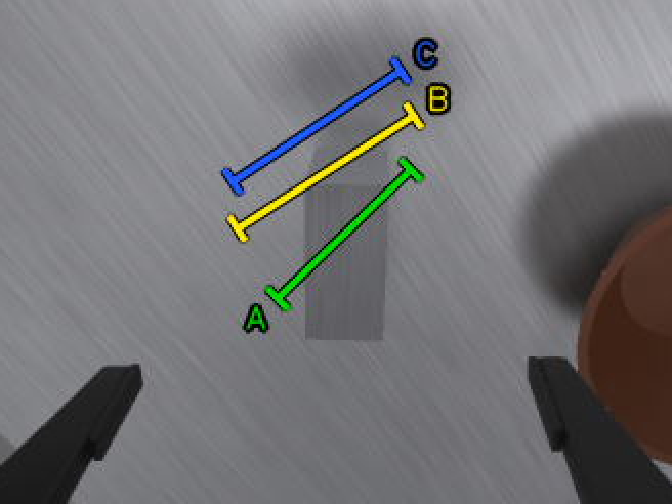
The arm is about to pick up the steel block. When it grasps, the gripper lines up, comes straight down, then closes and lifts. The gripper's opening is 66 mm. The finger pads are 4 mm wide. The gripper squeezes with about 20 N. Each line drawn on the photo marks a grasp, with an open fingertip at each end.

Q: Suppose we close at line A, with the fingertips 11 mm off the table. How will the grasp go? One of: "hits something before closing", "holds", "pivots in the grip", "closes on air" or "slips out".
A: holds
